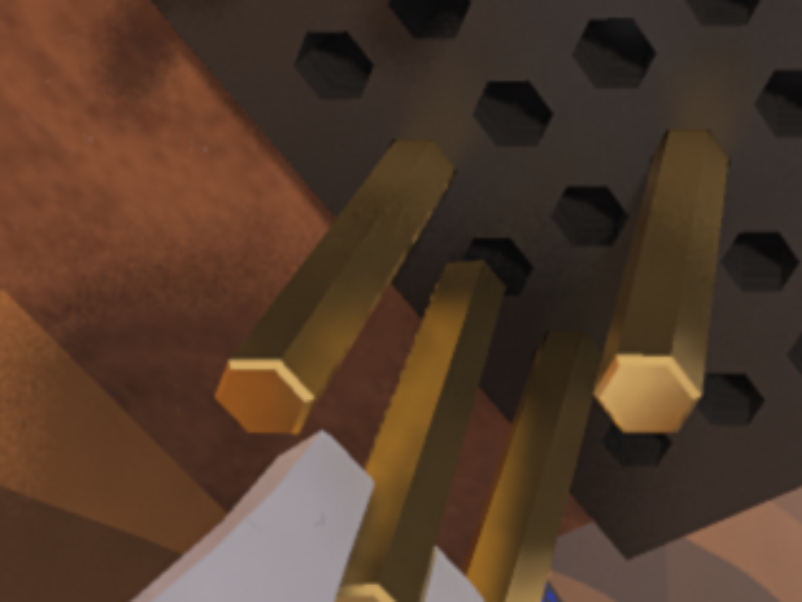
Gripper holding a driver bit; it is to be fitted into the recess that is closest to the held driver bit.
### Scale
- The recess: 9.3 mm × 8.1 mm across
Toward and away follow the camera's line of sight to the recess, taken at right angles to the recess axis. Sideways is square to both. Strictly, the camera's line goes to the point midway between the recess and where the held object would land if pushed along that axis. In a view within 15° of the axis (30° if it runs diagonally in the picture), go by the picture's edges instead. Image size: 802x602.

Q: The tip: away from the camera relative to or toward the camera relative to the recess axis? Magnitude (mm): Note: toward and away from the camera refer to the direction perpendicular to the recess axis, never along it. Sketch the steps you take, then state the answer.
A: Tip at (470,287), recess at (496,267)
Gap along the axis ≈ 2.5 mm
Pushed straight in, it lands at (475,276)
Its miss has a component of 16.1 px away from the camera
Scale that way ≈ 6.91 px/mm
Offset = 16.1 / 6.91 = 2.3 mm
Final answer: away, 2.3 mm
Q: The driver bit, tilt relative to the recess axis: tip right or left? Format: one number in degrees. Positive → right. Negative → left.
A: -4
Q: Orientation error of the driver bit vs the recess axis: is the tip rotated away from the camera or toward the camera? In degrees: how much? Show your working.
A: If it were straight, the driver bit would be seen about 36° from end-on
It's seen about 31° from end-on
Its rear end leans 36 - 31 = 5° toward the camera, so its tip points away from the camera
Final answer: away, 5 degrees
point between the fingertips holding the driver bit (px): (387,523)
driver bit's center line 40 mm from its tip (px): (392,520)
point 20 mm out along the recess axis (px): (449,370)
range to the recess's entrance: 13.4 cm
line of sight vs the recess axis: 35 degrees
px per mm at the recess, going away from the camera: 7.0
